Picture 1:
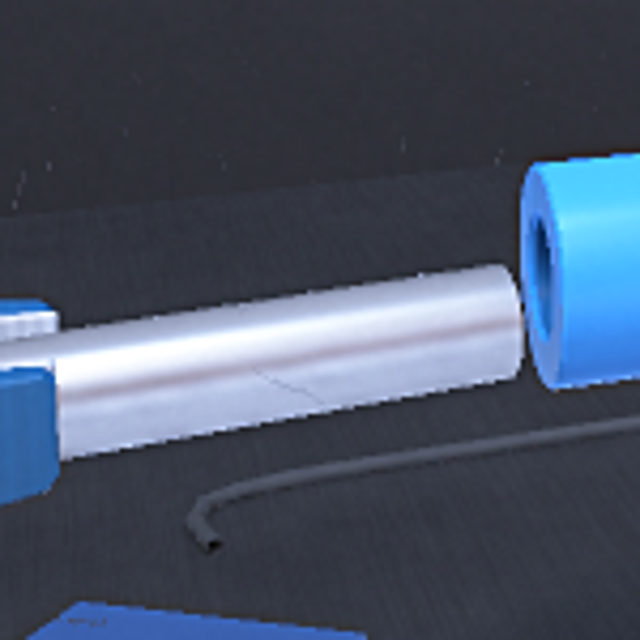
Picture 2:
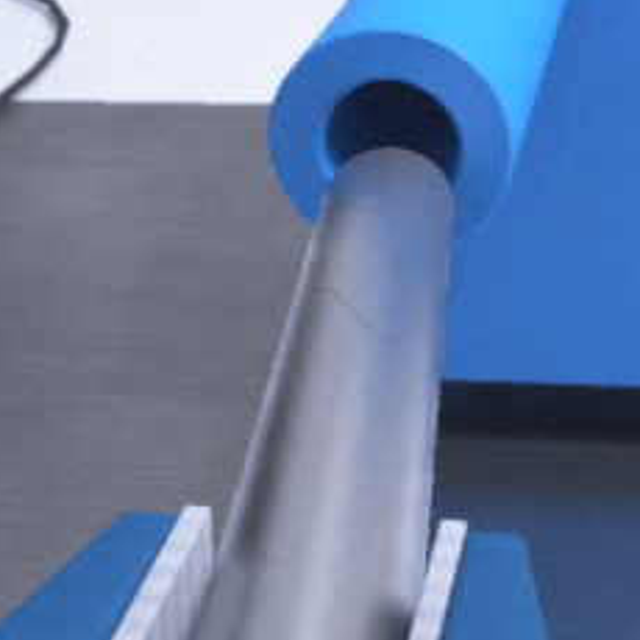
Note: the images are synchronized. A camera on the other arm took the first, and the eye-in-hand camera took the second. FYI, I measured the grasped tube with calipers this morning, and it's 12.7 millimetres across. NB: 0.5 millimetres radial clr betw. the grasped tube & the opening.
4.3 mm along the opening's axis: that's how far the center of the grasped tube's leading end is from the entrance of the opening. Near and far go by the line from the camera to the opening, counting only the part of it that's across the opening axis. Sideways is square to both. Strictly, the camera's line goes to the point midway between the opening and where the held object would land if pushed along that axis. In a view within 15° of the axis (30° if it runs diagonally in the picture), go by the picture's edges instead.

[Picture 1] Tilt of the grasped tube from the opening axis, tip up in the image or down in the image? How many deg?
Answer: Up, 2 degrees

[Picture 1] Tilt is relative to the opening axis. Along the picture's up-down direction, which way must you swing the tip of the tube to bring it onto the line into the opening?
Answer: Downward

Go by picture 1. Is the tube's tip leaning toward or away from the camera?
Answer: It's leaning away from the camera.

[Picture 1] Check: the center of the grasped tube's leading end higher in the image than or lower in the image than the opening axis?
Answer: Lower

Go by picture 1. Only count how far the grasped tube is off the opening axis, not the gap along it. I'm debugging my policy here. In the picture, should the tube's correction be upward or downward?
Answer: Upward
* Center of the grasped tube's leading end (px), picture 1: (504, 320)
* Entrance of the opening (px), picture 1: (540, 276)
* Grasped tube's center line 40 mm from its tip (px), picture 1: (129, 383)
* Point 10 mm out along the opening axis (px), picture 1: (450, 287)
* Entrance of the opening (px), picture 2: (389, 145)
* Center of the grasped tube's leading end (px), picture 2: (388, 207)
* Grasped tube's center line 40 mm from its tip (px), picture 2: (331, 516)
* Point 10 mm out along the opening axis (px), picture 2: (362, 196)
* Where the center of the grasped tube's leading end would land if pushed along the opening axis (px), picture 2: (399, 185)
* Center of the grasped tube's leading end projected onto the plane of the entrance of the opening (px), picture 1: (542, 315)

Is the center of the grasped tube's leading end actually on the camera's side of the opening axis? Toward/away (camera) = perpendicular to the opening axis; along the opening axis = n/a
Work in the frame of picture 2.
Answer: No

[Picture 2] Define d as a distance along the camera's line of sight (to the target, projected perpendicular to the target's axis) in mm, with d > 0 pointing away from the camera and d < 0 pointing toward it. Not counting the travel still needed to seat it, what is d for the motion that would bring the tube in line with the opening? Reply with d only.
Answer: -3.5
